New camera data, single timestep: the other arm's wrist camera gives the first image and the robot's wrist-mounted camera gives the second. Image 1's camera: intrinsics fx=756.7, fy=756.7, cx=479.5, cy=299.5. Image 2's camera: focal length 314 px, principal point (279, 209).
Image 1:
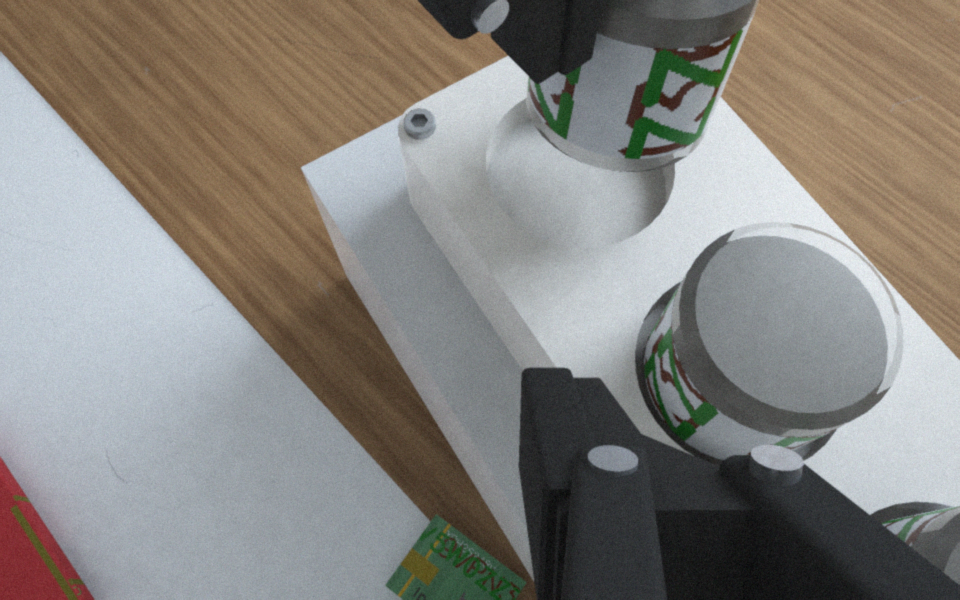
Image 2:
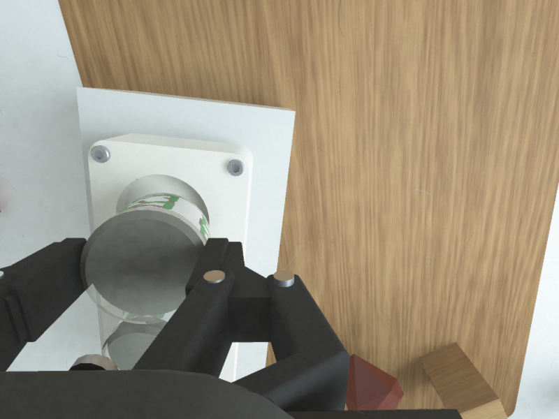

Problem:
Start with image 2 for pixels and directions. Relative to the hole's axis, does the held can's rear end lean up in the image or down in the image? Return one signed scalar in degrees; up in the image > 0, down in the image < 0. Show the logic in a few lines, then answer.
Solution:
Leading end at (164, 236)
30 mm back along its center line: (149, 265)
If it were straight, that would be at (132, 277)
The difference has a component of 11.3 px up in the image
At about 3.04 px/mm, that's 11.3 / 3.04 = 3.7 mm
Its rear end leans asin(3.7 / 30) = 7° that way, so its leading end points down in the image
Answer: +7

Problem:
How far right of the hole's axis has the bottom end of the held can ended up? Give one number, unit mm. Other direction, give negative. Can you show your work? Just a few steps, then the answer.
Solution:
Leading end at (164, 236), hole at (163, 219)
Gap along the axis ≈ 14.3 mm
Pushed straight in, it lands at (175, 222)
Its miss has a component of 12.2 px right
Scale that way ≈ 2.37 px/mm
Offset = 12.2 / 2.37 = 5.1 mm
Answer: +5.1

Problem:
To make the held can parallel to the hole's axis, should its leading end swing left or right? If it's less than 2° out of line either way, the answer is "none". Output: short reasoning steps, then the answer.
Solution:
Leading end at (164, 236)
30 mm back along its center line: (149, 265)
If it were straight, that would be at (132, 277)
The difference has a component of 17.8 px right
At about 3.45 px/mm, that's 17.8 / 3.45 = 5.2 mm
Its rear end leans asin(5.2 / 30) = 10° that way, so its leading end points left
Answer: Right

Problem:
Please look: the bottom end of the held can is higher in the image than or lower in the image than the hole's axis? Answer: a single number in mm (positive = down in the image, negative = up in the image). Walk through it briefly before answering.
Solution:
Leading end at (164, 236), hole at (163, 219)
Gap along the axis ≈ 14.3 mm
Pushed straight in, it lands at (175, 222)
Its miss has a component of 3.3 px down in the image
Scale that way ≈ 2.21 px/mm
Offset = 3.3 / 2.21 = 1.5 mm
Answer: +1.5
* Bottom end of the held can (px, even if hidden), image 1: (614, 112)
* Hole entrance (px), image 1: (580, 162)
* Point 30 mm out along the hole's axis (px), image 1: (600, 67)
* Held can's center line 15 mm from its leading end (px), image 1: (631, 47)
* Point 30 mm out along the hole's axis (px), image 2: (133, 251)
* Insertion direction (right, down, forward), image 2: [-0.02, -0.33, 0.94]
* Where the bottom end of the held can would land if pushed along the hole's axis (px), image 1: (603, 154)

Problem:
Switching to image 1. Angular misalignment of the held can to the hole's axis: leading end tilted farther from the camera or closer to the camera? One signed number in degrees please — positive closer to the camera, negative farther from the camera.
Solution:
+12
